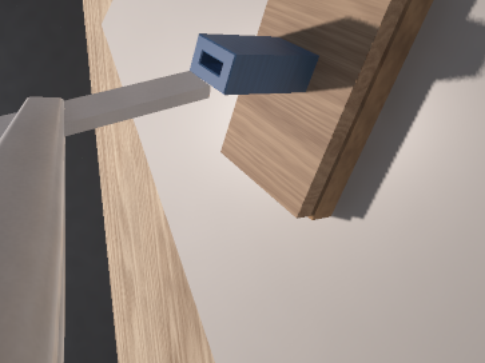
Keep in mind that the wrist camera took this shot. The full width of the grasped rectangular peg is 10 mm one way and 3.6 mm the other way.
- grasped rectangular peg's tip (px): [201, 83]
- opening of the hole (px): [210, 63]
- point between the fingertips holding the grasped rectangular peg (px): [46, 116]
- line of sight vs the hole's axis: 52.0°
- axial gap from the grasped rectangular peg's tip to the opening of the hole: 9.8 mm
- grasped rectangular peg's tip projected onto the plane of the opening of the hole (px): [229, 82]
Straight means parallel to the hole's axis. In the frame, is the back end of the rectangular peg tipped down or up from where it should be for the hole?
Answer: down
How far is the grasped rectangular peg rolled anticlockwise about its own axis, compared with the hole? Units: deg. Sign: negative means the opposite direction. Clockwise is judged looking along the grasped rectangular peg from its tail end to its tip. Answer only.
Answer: -1.4
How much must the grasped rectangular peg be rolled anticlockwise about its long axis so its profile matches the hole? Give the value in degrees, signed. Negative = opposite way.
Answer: +1.4
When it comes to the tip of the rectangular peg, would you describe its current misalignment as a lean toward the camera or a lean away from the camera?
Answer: Toward
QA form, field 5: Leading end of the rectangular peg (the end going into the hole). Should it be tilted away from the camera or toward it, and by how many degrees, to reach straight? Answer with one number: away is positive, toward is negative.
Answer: 5.8°
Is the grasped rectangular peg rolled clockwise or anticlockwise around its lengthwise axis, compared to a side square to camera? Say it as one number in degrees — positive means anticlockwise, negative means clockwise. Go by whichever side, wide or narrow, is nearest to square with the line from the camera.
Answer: -32.8
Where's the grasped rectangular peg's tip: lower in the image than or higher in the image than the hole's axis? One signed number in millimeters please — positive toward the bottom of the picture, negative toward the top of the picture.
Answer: +5.7
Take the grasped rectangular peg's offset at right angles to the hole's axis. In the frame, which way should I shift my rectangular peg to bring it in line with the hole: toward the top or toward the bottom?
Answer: top
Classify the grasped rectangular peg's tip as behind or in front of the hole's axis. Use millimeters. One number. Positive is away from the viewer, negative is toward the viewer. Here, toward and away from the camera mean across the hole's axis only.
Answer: -8.7
